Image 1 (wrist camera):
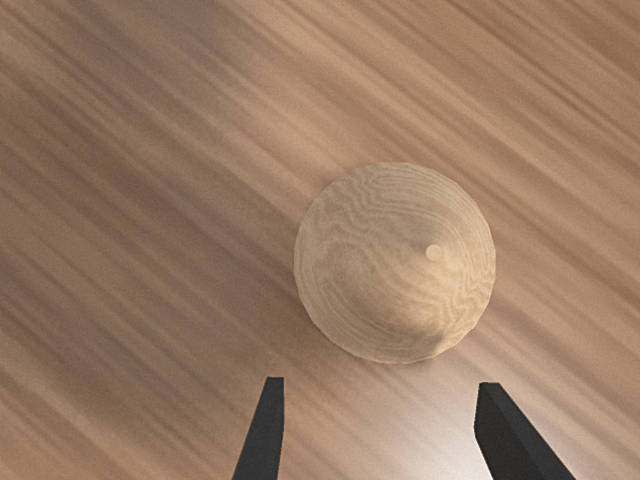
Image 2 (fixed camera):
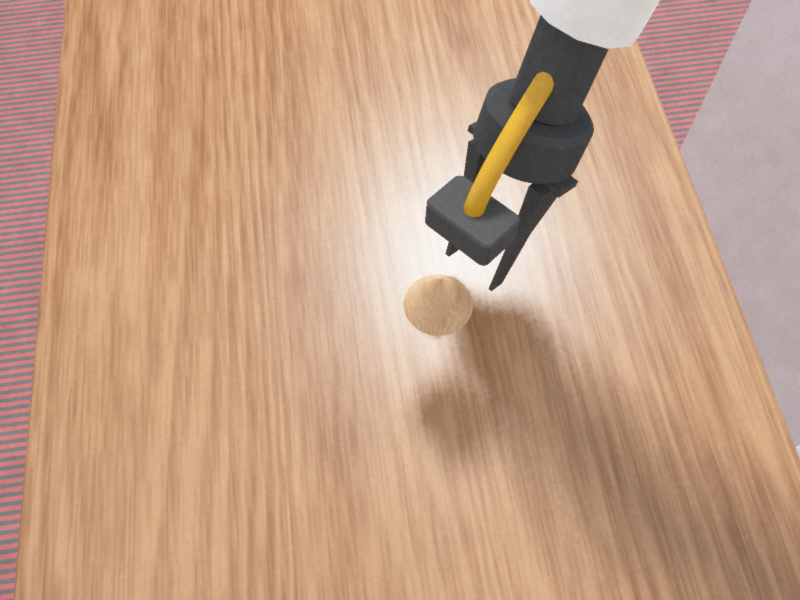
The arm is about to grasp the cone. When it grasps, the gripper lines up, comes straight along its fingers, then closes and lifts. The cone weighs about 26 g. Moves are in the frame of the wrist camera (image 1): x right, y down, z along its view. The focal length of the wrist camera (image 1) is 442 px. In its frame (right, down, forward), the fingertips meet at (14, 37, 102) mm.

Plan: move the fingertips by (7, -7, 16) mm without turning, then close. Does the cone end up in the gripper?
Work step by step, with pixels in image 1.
Open fingertips: (315, 354) and (481, 358)
Their height above the table: 9 mm
Way in: clear.
The fingers overlap it by 4 mm from their tips.
They meet a corner or a slope.
That's too steep for friction to hold.
Answer: No
